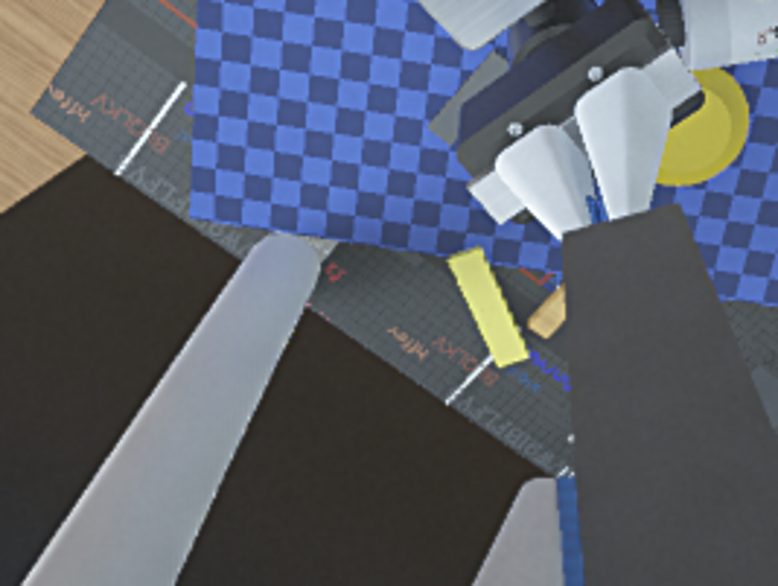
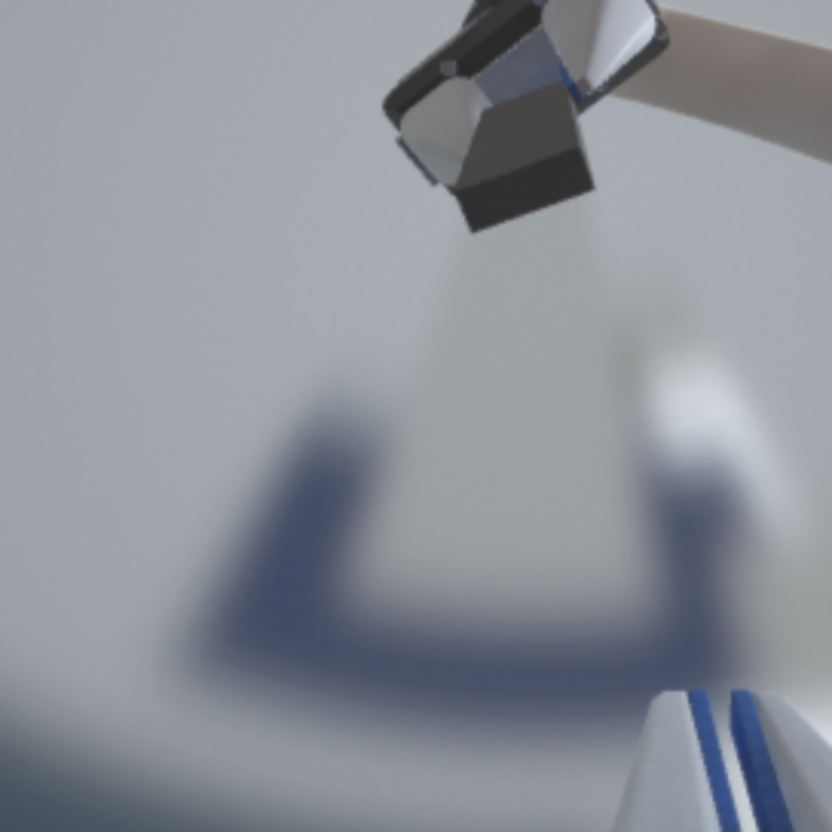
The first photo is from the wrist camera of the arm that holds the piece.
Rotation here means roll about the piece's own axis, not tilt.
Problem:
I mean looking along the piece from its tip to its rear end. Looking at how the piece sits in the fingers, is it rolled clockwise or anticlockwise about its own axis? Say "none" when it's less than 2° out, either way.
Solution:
clockwise

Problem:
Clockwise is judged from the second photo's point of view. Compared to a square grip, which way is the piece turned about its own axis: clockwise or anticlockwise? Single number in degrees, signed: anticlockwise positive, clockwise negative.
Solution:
-17
